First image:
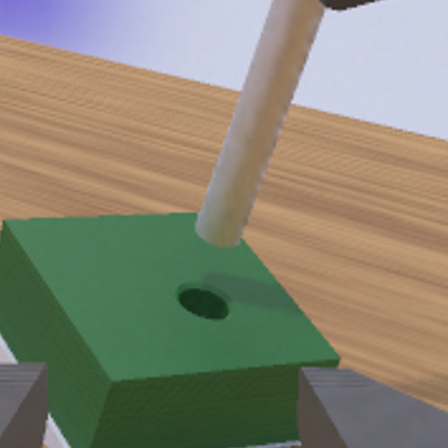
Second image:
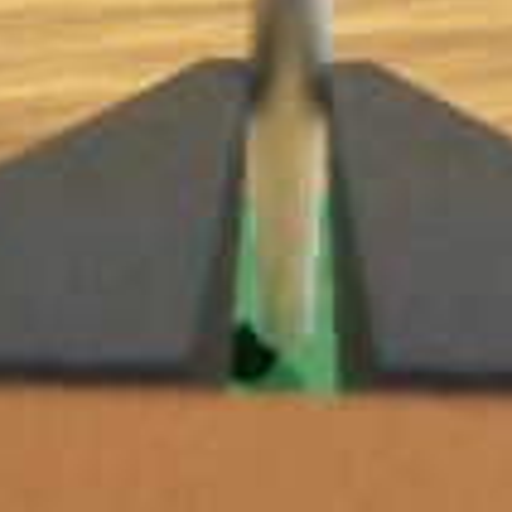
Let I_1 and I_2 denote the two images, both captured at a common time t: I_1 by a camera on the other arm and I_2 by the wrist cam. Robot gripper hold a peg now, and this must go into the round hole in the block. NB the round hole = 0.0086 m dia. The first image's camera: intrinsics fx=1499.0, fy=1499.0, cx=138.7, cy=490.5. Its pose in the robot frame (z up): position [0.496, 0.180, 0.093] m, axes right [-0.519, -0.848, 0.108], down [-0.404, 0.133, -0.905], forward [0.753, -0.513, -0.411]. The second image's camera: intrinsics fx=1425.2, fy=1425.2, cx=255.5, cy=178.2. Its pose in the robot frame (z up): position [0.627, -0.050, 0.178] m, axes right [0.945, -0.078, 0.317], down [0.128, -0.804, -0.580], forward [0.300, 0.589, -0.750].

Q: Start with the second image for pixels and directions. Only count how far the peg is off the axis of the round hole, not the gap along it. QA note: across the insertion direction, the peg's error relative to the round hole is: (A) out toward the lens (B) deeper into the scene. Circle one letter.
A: A

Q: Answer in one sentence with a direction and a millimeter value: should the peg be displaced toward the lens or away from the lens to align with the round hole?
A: It should be displaced 1.6 mm away from the lens.

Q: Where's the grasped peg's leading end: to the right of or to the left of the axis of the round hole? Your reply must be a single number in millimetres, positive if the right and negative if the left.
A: +5.2

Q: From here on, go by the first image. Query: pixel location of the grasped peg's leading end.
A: x=217, y=233

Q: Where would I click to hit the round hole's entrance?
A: x=205, y=300

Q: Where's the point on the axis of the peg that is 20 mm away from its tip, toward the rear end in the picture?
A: x=256, y=123

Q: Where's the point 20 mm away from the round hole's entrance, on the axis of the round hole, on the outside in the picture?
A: x=243, y=195

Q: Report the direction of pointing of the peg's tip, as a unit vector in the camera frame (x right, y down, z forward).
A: [-0.26, 0.72, 0.64]

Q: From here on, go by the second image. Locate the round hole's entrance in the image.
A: x=243, y=350

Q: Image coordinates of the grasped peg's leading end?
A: x=284, y=324

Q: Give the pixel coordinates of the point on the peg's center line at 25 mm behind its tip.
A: x=285, y=209

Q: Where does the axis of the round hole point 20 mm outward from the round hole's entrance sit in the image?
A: x=241, y=268

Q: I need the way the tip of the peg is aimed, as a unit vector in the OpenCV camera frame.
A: [0.01, 0.60, 0.80]

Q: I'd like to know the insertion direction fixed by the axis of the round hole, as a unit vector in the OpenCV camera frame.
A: [0.01, 0.60, 0.80]

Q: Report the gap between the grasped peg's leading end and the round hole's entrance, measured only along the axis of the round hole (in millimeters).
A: 9.4 mm

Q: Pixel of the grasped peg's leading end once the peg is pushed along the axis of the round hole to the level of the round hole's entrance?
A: x=283, y=361

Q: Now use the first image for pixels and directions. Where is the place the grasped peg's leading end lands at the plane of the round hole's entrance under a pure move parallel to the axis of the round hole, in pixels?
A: x=200, y=281

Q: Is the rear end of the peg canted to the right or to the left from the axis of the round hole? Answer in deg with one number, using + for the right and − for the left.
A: 0

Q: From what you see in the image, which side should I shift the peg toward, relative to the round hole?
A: The right

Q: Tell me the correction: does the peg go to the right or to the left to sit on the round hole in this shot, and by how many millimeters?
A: To the right, 1.8 millimeters
